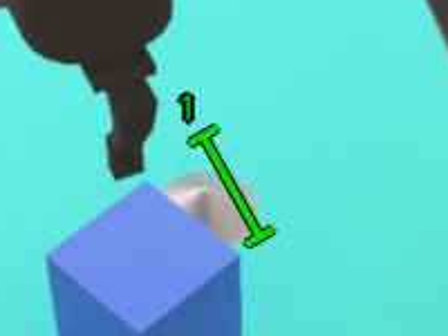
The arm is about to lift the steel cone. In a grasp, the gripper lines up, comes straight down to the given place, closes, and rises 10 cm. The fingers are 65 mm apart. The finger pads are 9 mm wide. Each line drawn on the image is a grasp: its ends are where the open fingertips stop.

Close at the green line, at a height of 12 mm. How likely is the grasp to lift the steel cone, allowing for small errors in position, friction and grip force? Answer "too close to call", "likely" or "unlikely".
unlikely
